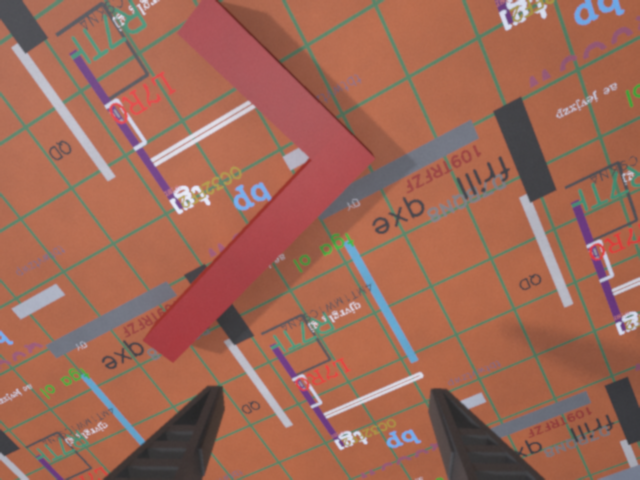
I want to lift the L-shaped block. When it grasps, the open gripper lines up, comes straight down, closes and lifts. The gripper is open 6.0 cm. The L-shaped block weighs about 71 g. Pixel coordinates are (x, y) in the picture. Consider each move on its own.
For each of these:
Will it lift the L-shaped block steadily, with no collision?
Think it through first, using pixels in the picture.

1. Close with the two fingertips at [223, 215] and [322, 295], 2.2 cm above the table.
Way in: clear.
Between the pads: nothing. They close 0.3 cm short of it.
Answer: No

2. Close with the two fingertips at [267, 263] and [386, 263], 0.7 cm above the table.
Way in: a finger hits the L-shaped block at [263, 264].
Answer: No

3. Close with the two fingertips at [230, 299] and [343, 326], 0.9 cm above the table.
Way in: a finger hits the L-shaped block at [228, 300].
Answer: No
